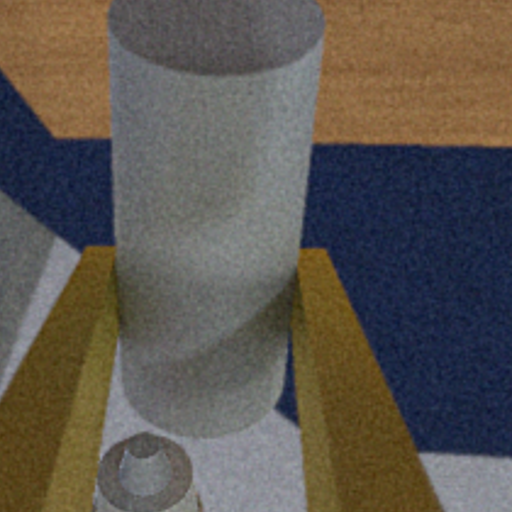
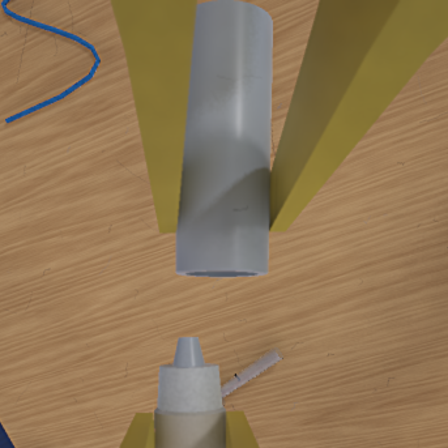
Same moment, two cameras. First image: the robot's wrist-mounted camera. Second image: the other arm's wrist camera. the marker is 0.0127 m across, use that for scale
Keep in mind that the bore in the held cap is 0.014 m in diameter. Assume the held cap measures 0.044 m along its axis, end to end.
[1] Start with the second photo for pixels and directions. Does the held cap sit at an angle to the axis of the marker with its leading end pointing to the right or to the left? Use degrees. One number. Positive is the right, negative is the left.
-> -1

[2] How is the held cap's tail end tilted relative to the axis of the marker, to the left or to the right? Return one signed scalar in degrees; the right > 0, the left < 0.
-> +1

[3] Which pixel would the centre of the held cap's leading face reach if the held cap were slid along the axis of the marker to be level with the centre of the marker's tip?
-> x=222, y=336

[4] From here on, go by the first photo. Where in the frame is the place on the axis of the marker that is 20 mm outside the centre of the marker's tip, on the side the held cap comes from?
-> x=137, y=325

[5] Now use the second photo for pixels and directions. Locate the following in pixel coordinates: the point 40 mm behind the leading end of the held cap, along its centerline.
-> x=223, y=52

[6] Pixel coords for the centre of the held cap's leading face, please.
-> x=221, y=274

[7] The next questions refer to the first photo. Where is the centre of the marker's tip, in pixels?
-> x=143, y=445

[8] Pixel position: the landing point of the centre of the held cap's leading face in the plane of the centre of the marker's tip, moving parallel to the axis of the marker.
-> x=201, y=442

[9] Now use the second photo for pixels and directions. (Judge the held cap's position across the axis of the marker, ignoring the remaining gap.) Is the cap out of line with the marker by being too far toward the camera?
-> No

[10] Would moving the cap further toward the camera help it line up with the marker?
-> Yes

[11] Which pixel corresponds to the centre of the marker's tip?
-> x=188, y=337

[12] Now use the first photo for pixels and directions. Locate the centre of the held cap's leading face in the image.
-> x=202, y=374

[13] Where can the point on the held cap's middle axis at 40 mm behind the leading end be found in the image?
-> x=214, y=61

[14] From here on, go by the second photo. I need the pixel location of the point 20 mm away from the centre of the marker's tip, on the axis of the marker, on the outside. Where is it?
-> x=186, y=230
